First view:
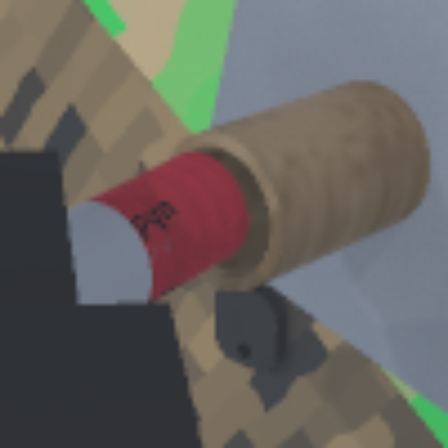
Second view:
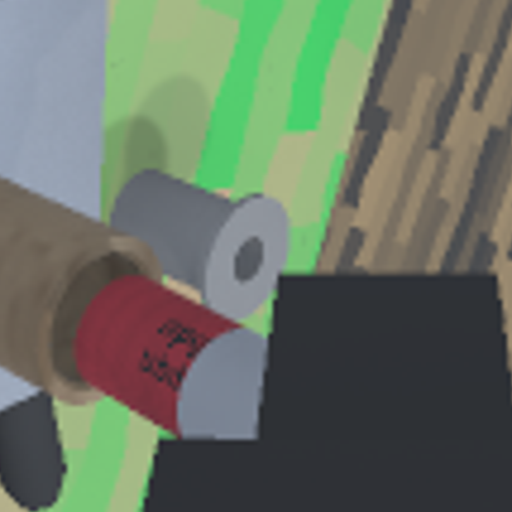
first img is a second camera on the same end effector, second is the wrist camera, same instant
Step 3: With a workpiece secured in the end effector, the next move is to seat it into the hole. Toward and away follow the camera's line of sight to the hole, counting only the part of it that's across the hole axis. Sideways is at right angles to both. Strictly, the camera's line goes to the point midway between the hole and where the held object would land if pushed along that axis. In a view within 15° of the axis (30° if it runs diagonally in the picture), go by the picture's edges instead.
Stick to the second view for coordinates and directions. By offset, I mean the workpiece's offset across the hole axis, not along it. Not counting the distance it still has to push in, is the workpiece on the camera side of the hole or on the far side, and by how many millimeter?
On the far side, 1.5 mm.

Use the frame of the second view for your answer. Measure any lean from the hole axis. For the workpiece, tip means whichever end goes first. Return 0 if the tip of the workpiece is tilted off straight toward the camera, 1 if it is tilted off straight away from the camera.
1

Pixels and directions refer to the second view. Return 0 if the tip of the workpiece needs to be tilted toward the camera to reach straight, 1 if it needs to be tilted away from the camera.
0
